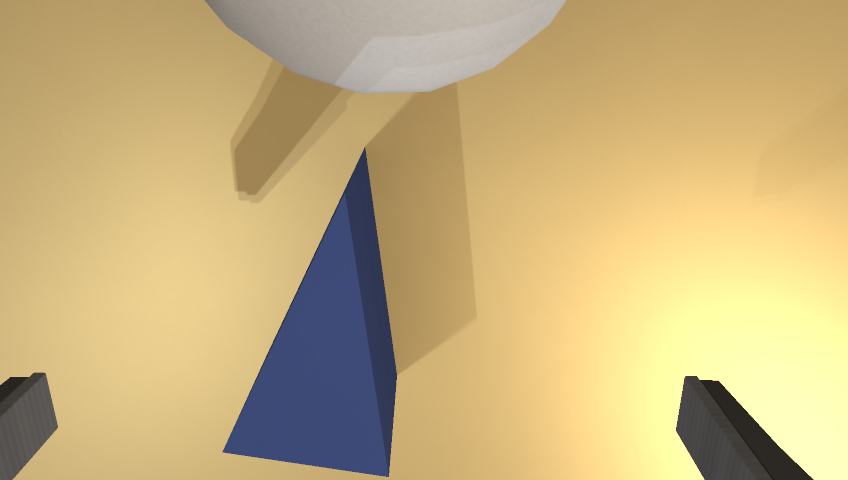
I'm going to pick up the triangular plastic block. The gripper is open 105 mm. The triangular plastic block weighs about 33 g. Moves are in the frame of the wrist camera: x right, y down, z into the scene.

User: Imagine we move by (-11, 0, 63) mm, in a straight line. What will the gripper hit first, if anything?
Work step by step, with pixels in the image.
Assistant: Path of the gripper's tip: (365, 401) to (346, 341)
Height above the table: 52 mm to -7 mm
After 56 mm, a finger hits the table at (557, 330).
Answer: The table

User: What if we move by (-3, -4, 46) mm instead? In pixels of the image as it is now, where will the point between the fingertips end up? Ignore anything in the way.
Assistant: (370, 333)

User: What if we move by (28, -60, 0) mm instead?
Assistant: (532, 42)

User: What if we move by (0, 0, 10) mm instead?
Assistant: (371, 386)

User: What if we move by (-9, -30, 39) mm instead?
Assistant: (340, 225)

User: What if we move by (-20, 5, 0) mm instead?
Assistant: (247, 427)

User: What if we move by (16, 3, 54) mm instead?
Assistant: (450, 358)
